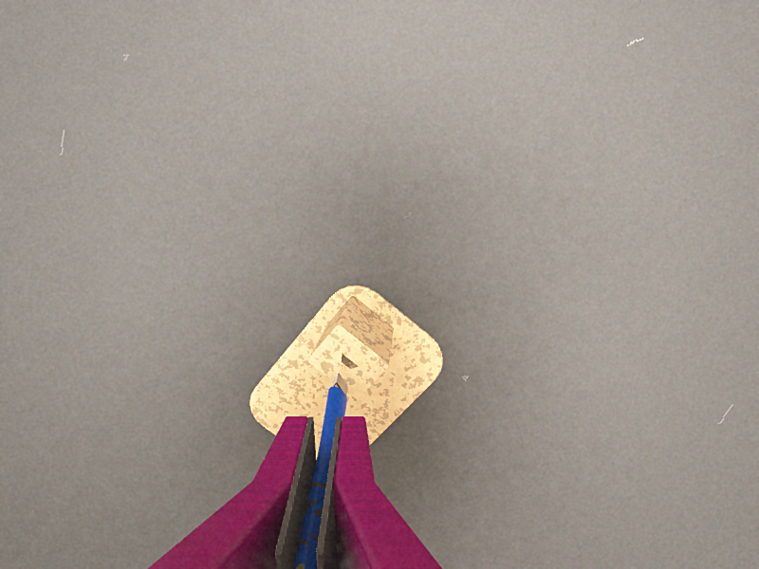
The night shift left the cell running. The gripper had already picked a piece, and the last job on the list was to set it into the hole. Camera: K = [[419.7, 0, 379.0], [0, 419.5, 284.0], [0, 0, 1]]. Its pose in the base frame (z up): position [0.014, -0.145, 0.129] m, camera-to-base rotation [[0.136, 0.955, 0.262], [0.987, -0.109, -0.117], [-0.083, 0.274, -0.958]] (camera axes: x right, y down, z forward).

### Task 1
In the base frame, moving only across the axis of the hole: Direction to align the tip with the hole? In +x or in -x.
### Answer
-x

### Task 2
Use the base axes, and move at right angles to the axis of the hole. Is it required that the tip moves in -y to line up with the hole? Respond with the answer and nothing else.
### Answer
no

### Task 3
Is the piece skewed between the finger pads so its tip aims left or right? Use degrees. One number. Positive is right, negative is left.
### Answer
0

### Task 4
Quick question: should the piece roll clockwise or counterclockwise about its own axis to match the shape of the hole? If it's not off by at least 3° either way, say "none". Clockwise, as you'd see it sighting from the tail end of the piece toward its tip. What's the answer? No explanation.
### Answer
counterclockwise

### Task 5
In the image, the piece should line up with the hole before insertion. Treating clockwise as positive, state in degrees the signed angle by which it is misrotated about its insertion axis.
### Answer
+22°

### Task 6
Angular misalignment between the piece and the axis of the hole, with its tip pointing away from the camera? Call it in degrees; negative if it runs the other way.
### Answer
-2

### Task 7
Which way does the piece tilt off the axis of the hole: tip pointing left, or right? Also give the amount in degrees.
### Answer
left, 6°

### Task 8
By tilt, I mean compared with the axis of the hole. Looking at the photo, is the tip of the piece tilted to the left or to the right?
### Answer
To the left.

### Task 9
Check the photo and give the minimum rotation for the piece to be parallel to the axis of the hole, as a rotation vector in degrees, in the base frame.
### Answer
[4, -5, 0]

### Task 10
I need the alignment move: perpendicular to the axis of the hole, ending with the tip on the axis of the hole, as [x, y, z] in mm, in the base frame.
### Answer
[-1.0, 1.0, 0.0]

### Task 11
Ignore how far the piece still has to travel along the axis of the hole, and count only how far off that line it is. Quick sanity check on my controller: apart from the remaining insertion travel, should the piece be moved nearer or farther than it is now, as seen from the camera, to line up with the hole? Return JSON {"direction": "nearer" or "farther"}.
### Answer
{"direction": "nearer"}

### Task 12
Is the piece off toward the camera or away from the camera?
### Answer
away from the camera
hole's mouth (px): (348, 362)
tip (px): (340, 380)
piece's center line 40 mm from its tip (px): (320, 507)
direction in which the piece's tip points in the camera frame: [0.00, -0.34, 0.94]
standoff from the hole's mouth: 8 mm
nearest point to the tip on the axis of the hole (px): (343, 376)
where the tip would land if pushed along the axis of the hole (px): (345, 366)
